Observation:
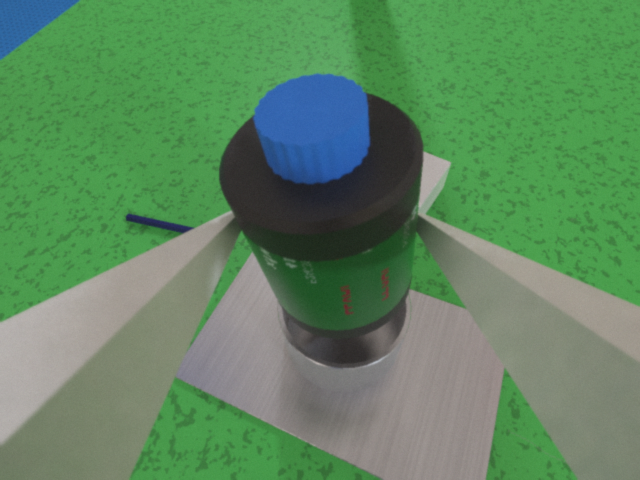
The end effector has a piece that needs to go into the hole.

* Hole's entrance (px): x=343, y=302
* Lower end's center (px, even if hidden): x=341, y=276
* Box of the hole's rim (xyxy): [282, 251, 406, 363]
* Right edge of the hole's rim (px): x=406, y=305
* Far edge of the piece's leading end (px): x=343, y=226
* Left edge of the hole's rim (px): x=282, y=299
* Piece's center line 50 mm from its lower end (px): x=325, y=191
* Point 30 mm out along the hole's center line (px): x=345, y=266
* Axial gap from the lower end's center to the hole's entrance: 22 mm
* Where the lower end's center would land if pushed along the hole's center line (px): x=341, y=300
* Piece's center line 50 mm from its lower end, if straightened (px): x=344, y=190
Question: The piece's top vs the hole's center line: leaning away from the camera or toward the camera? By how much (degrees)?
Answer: 0°
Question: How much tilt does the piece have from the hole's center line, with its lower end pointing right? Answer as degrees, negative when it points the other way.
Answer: 6
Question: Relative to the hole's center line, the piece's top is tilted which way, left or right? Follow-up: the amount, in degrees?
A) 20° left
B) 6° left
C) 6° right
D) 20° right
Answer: B
